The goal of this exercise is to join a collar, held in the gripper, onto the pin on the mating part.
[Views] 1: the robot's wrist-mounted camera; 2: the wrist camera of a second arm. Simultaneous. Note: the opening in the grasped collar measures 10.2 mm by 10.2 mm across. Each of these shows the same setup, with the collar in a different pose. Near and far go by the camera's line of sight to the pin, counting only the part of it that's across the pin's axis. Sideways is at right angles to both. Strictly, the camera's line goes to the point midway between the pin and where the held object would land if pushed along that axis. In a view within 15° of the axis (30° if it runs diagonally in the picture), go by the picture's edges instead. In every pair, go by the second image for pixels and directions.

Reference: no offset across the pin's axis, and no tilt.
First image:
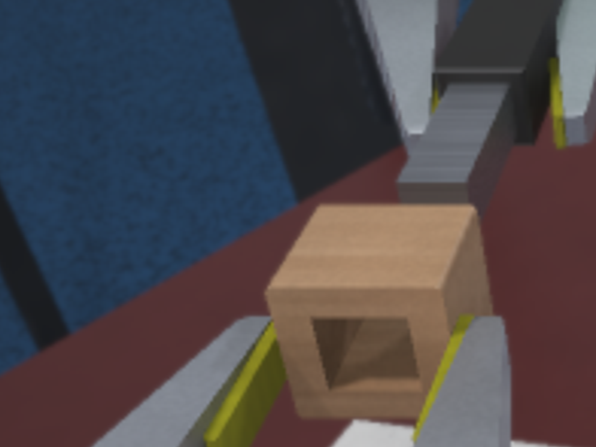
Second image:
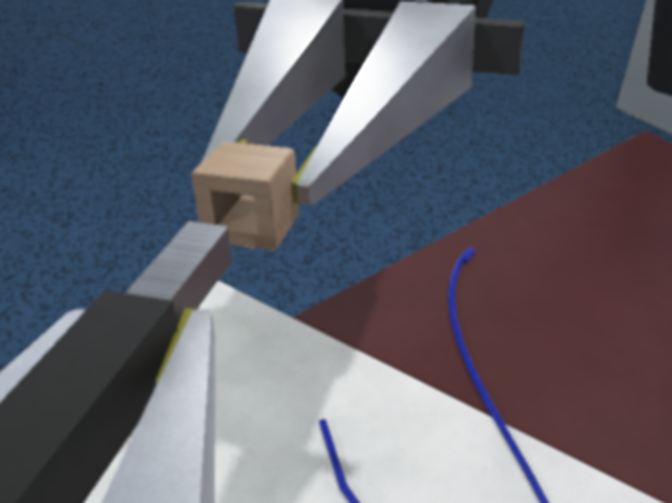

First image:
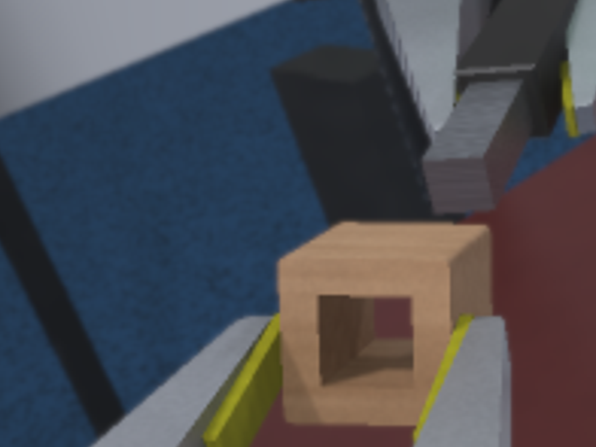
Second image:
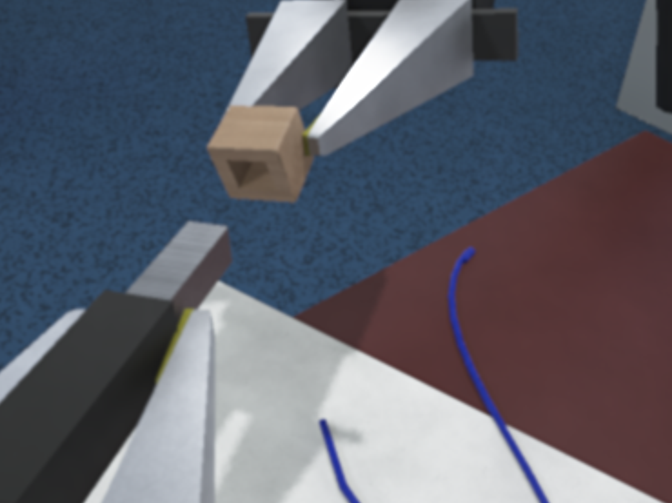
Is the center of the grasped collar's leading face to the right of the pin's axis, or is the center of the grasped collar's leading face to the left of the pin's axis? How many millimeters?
2.1 mm left
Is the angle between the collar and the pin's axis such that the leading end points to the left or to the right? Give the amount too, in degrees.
11° right
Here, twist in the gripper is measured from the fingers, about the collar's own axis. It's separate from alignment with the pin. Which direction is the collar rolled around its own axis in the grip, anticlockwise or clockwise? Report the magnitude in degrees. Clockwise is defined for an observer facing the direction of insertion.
0°
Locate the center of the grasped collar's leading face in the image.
(252, 175)
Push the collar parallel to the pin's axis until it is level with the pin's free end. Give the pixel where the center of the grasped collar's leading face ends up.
(199, 239)

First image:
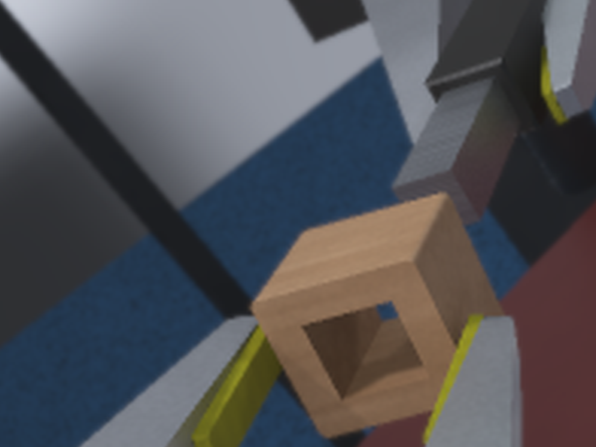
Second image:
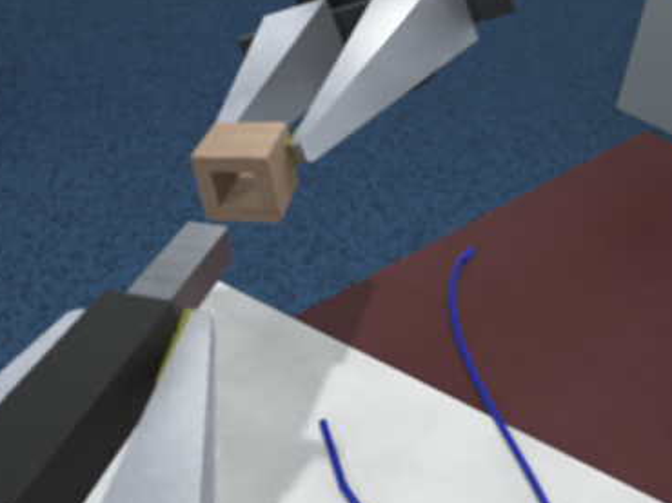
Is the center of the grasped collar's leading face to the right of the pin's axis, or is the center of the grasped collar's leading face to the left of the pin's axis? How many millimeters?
2.8 mm left
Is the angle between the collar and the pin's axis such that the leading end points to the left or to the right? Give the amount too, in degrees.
6° right
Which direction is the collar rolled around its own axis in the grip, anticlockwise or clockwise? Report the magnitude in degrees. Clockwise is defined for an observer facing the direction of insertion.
16° anticlockwise
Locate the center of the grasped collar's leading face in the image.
(235, 190)
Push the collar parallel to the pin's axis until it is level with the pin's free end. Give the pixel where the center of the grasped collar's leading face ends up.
(199, 233)

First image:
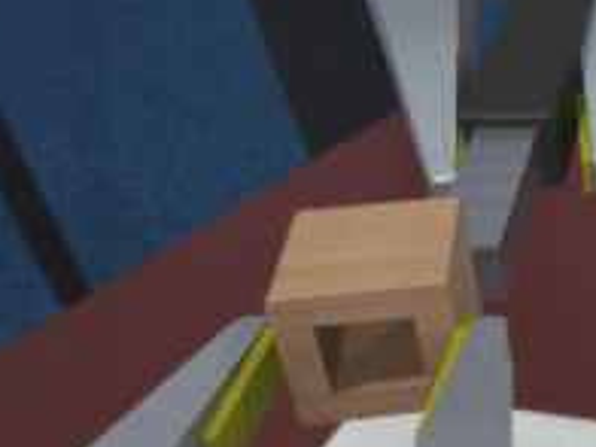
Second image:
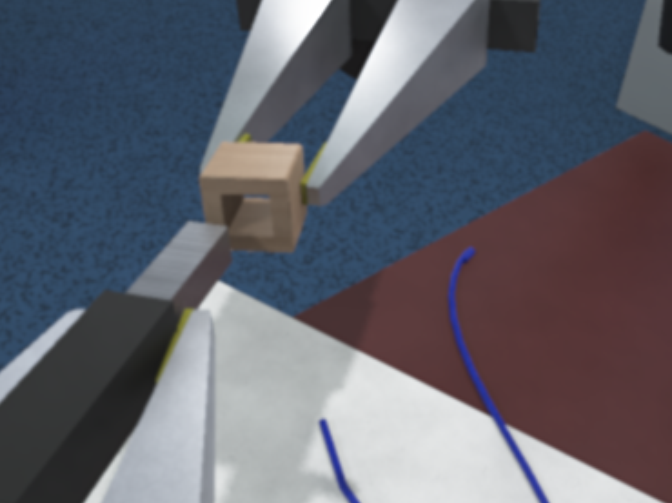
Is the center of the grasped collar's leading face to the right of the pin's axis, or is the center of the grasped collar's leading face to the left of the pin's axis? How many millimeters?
2.7 mm right
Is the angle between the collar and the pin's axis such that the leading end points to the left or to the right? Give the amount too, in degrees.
7° right
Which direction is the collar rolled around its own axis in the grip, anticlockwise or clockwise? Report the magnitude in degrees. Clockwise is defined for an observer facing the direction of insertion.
0°
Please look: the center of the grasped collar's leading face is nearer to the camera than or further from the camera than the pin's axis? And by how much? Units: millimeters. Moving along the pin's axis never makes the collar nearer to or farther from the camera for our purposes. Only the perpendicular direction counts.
8.3 mm nearer
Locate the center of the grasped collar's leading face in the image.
(247, 215)
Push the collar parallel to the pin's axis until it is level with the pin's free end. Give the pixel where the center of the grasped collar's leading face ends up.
(239, 225)
